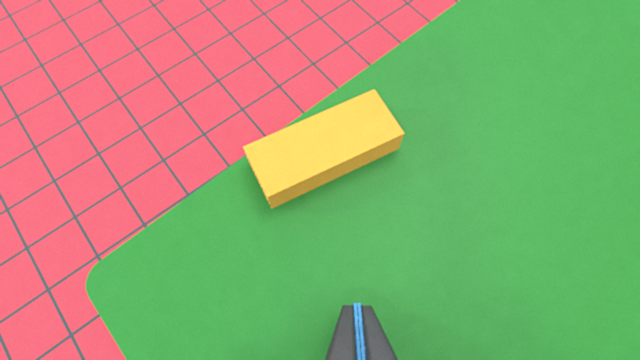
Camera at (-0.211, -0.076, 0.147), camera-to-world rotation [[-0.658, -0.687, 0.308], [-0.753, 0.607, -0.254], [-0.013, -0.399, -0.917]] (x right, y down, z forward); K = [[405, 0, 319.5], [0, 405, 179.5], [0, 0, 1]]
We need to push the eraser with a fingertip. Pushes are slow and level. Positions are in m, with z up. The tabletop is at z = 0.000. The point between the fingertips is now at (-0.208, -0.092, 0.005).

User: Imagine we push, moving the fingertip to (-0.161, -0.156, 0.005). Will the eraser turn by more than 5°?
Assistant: Yes
